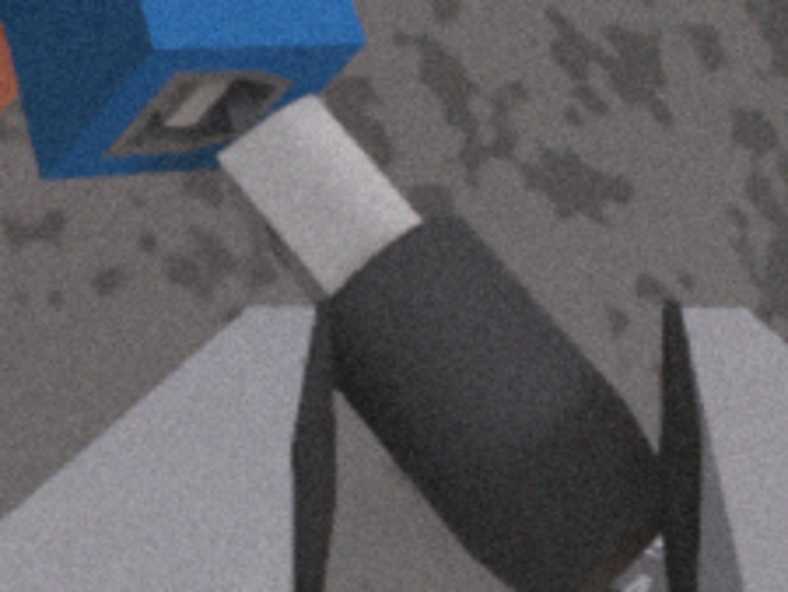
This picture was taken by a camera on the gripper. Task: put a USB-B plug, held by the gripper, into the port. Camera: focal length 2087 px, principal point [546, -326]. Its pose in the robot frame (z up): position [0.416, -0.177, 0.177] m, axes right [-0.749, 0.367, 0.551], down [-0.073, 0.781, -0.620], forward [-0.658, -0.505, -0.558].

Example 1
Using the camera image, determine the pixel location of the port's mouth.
[204, 112]

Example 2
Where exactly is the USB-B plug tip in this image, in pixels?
[268, 143]

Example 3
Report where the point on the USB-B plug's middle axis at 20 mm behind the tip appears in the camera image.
[467, 380]

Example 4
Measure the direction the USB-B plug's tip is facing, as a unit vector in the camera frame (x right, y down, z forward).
[-0.66, -0.62, 0.44]

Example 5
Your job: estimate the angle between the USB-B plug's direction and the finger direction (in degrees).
56°

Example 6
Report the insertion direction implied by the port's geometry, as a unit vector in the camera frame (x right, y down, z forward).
[-0.35, -0.78, 0.52]

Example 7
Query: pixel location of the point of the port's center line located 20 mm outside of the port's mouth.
[292, 410]

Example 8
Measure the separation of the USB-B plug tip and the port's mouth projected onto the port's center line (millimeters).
3.0 mm

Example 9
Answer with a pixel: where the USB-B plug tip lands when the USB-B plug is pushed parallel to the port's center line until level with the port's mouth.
[255, 102]

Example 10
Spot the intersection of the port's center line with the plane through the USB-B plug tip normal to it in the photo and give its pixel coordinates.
[216, 154]

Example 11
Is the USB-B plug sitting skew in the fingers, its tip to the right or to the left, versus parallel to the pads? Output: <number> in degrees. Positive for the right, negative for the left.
-41

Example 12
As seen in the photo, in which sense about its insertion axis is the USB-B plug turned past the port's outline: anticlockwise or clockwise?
anticlockwise

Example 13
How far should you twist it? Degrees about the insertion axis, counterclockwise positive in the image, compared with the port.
-35

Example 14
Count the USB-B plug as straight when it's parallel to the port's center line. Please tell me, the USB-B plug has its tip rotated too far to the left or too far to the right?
Too far to the left.

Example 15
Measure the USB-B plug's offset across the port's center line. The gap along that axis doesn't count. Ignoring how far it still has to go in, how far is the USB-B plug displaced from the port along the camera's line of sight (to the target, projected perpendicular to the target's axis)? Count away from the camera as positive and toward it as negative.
+1.2 mm

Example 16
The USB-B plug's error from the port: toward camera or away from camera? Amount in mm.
Away from camera, 1.2 mm.

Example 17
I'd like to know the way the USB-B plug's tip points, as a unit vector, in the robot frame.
[0.25, -0.94, -0.22]

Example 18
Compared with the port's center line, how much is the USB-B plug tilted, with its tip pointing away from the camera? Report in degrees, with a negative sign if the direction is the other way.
1

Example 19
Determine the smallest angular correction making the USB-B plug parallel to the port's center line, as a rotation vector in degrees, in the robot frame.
[-13, 0, -16]
